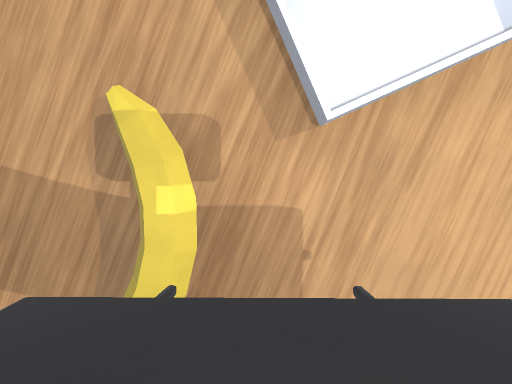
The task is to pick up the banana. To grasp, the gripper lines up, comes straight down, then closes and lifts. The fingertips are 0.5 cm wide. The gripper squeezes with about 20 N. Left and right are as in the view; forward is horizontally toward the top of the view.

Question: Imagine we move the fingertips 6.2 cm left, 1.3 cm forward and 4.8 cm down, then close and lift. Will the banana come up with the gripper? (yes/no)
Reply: yes
